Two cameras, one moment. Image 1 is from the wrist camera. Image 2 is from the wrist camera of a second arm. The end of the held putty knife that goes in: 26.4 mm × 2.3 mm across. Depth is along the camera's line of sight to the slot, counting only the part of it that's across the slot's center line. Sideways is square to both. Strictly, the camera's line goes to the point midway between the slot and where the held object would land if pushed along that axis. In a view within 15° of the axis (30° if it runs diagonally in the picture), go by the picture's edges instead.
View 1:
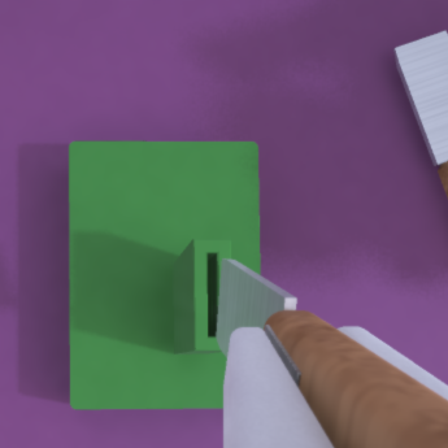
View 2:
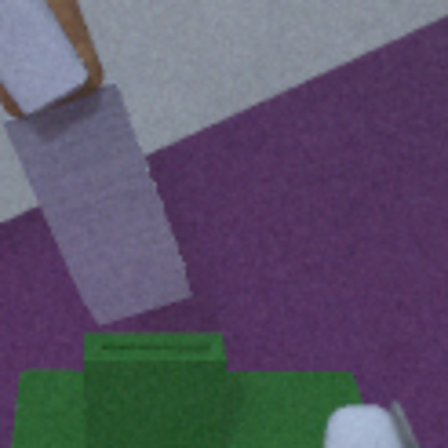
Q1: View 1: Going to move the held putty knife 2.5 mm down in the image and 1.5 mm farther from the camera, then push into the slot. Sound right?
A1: No. That move goes the wrong way. Tilt the held putty knife's tail end 18° up in the image and 11° farther from the camera, pivoting on its leading end. Move the held putty knife 2.5 mm up in the image and 1.5 mm farther from the camera. Then guide it straight in.
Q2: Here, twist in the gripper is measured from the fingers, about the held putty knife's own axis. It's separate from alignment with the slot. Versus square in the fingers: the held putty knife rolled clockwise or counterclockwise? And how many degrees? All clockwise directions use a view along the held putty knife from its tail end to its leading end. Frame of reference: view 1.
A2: 0°
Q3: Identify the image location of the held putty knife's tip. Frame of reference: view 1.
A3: (220, 299)
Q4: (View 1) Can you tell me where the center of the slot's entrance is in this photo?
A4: (212, 294)
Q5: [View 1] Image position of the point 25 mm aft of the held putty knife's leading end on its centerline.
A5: (243, 321)
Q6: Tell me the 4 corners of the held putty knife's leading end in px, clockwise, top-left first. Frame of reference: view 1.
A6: (221, 258), (225, 258), (219, 337), (216, 337)
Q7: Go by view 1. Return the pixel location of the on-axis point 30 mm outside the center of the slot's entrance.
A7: (239, 278)
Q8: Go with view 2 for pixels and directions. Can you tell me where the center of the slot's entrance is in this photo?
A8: (155, 345)
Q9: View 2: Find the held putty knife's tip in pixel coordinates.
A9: (144, 310)
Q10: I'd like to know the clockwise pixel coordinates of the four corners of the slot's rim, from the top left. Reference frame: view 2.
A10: (101, 342), (207, 342), (208, 349), (101, 349)
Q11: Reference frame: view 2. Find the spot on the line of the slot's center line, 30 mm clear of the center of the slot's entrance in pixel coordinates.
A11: (158, 240)
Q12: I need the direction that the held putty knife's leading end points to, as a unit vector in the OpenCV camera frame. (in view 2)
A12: [0.30, 0.73, 0.62]
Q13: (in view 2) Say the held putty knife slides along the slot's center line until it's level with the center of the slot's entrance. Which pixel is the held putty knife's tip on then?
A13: (143, 345)
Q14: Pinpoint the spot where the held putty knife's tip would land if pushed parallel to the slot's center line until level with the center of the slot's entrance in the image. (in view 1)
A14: (212, 303)
